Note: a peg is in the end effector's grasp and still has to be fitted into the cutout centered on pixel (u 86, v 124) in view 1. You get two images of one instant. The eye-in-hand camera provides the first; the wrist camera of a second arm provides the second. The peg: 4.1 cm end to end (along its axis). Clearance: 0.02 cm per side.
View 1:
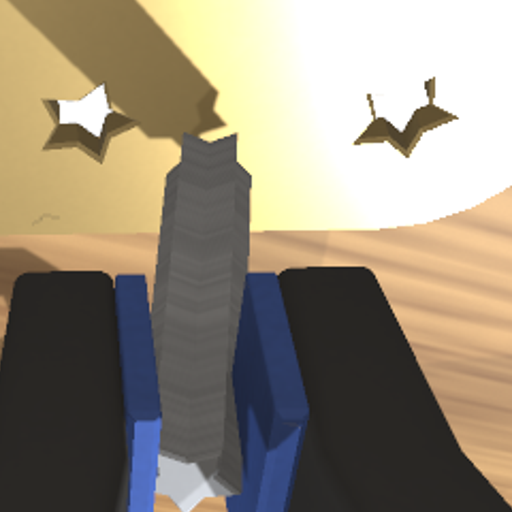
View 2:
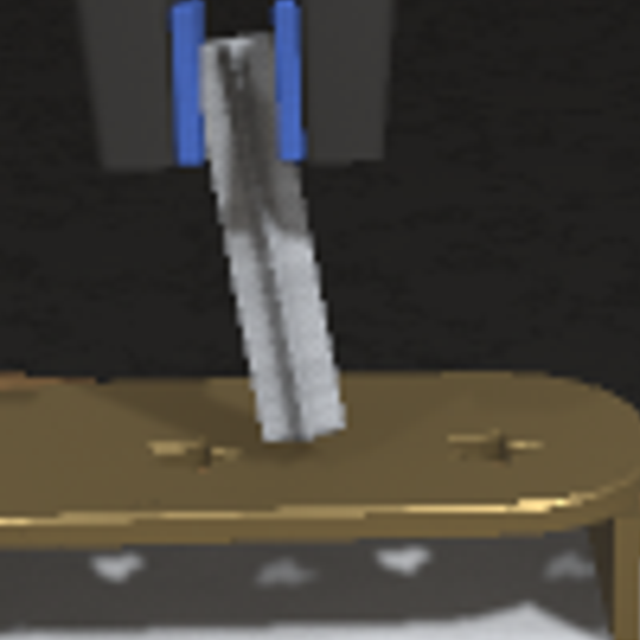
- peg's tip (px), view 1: (209, 161)
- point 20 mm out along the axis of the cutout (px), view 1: (94, 282)
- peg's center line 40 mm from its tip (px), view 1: (186, 476)
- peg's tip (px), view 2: (304, 433)
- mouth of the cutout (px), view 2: (190, 455)
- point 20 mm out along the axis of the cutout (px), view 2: (179, 270)
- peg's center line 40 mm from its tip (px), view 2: (229, 46)
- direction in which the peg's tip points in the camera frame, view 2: [0.20, 0.91, 0.35]
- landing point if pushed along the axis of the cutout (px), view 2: (305, 460)
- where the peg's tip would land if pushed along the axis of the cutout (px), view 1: (206, 140)
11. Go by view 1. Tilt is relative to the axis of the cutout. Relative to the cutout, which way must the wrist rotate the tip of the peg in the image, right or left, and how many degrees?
Left, 7 degrees
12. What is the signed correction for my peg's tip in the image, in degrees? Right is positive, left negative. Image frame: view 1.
-7°
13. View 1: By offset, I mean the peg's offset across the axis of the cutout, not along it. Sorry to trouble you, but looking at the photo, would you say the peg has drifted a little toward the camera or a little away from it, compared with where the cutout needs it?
away
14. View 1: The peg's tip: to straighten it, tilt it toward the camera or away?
Toward, by 9°.
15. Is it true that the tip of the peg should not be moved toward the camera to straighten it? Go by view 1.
No
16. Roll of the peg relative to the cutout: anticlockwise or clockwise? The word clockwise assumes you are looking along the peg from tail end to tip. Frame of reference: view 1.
clockwise
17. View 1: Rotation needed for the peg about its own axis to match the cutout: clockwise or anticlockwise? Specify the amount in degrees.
anticlockwise, 14°
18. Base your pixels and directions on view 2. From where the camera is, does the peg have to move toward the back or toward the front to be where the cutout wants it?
back
